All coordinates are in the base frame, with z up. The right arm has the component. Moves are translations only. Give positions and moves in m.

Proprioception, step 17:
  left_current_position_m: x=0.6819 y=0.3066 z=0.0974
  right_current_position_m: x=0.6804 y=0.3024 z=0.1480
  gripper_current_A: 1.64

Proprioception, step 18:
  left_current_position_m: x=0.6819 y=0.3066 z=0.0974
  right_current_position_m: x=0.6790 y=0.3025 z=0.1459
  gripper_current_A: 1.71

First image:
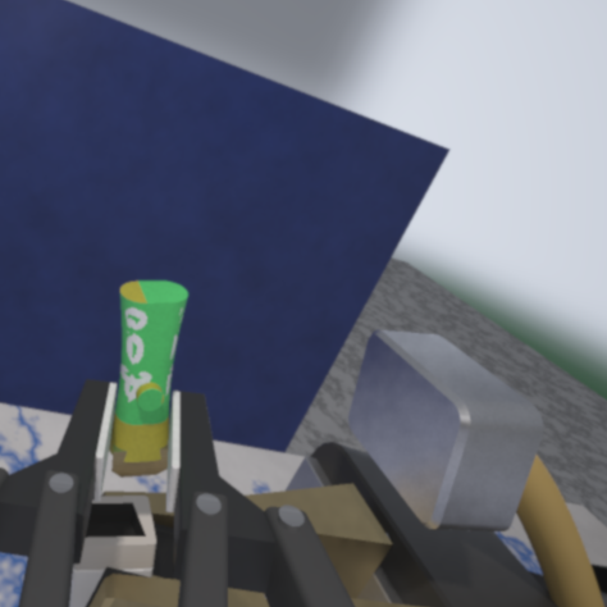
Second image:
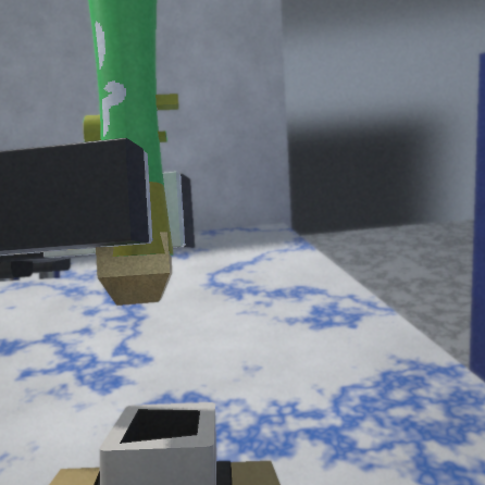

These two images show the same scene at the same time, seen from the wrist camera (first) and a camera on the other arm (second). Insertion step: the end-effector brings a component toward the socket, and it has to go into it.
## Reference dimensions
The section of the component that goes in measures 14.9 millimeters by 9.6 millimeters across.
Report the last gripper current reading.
1.71 A
